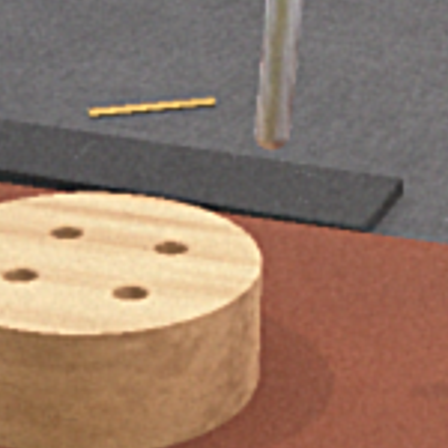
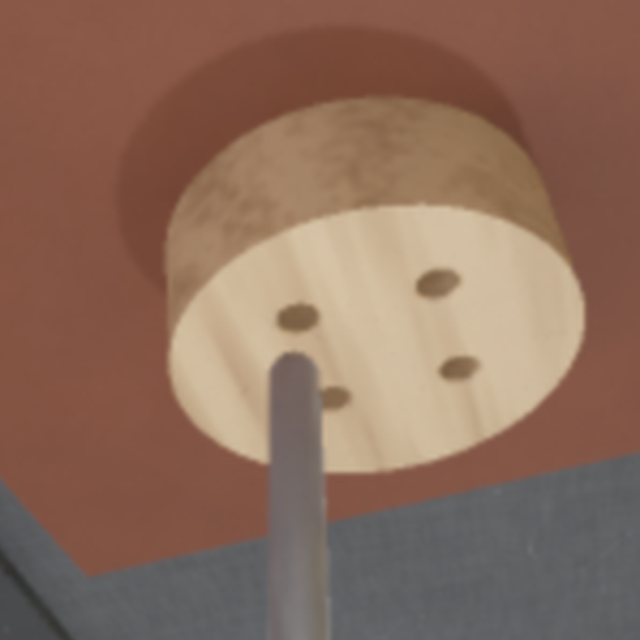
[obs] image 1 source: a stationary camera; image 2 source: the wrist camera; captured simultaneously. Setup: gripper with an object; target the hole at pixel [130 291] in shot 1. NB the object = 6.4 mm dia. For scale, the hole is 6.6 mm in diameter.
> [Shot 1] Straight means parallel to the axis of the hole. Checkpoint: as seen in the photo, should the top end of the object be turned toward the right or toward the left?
left
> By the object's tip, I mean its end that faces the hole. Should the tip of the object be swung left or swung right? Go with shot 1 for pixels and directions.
It should be swung right.
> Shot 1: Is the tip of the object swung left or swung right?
It's swung left.
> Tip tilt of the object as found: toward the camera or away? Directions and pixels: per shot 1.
As found, the tip is tilted 3° toward the camera.
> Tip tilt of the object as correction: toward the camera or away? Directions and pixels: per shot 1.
As correction, the tip should be tilted 3° away from the camera.
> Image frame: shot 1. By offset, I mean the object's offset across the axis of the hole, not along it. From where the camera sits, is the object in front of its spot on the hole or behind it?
behind
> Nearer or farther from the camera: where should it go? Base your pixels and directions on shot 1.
nearer
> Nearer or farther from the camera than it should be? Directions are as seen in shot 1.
farther
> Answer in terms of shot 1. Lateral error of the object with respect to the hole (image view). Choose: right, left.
Right
